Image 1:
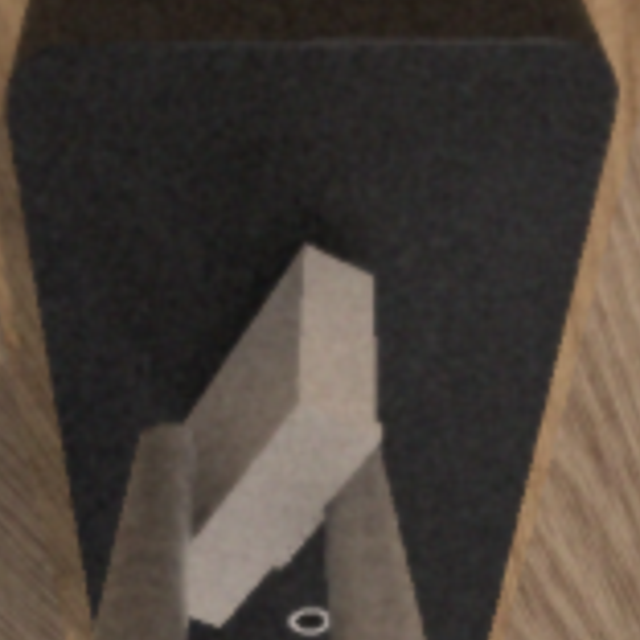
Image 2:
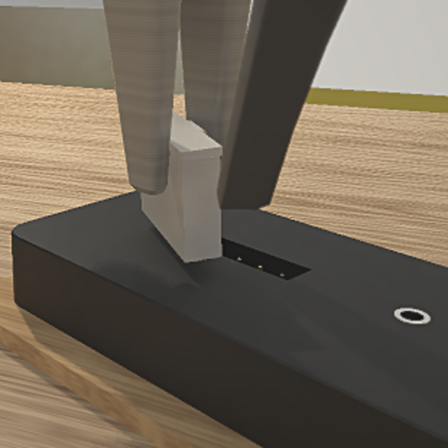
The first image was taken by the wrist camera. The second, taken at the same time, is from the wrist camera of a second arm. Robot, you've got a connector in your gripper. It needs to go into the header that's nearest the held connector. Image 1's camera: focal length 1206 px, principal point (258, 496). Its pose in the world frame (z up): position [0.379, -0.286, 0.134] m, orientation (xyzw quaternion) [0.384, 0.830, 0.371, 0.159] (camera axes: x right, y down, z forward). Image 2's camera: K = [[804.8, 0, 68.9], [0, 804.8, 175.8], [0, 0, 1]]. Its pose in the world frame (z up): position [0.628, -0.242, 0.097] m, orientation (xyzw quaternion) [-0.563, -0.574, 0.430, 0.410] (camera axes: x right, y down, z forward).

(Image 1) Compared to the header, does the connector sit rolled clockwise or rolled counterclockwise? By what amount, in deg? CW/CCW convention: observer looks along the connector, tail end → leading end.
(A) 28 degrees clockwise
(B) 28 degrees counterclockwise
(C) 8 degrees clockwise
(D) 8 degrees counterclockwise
A
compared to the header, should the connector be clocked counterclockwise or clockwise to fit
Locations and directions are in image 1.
counterclockwise
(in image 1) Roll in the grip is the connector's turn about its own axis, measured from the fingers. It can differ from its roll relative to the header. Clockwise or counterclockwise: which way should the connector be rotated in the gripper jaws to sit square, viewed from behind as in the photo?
Counterclockwise
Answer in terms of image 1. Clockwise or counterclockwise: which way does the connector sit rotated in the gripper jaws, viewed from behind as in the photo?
Clockwise
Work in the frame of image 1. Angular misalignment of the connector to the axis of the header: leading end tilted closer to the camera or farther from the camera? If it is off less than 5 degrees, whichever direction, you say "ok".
ok
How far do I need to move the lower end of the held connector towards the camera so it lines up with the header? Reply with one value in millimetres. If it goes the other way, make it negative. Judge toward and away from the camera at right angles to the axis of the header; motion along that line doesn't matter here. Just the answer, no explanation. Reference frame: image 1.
-13.5
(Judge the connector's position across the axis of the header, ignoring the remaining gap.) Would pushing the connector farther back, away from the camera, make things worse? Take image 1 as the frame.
No
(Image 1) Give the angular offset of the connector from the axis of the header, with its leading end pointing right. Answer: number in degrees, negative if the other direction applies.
4
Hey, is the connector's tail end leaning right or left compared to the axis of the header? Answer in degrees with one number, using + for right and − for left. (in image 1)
-4
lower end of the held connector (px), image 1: (268, 359)
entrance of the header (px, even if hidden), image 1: (321, 421)
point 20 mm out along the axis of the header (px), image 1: (330, 542)
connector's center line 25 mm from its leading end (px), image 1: (255, 519)
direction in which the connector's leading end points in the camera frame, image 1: [0.06, -0.73, 0.68]
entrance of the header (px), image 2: (239, 252)
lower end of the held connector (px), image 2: (178, 232)
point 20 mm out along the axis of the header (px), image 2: (244, 170)
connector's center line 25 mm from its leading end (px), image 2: (175, 132)
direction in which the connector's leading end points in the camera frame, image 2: [0.08, 0.94, 0.33]
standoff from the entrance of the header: 3.0 mm
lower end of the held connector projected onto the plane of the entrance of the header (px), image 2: (178, 244)
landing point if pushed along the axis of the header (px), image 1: (267, 342)
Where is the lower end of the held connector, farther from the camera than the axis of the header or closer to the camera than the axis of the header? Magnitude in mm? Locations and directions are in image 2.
farther, 3.3 mm
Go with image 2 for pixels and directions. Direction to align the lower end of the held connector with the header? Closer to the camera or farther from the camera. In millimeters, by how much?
closer, 3.3 mm
